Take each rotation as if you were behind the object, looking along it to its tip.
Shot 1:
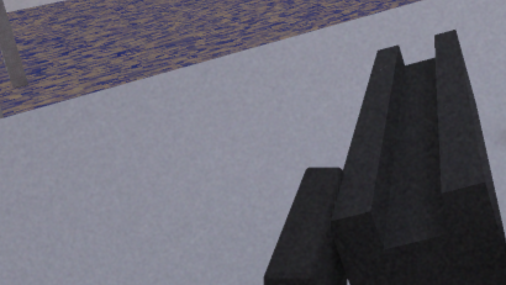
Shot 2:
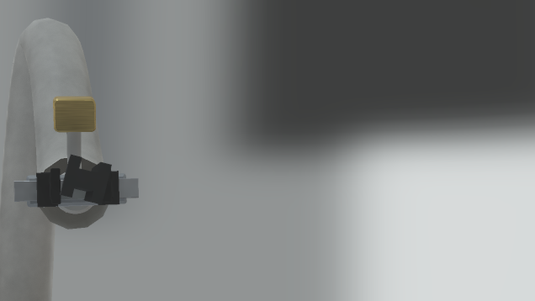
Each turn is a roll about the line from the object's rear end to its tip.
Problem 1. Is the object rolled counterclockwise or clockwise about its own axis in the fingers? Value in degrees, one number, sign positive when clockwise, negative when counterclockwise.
-16
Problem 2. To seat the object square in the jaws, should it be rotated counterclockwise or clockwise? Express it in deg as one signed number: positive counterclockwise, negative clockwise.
-16
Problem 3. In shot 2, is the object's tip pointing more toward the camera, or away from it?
Toward
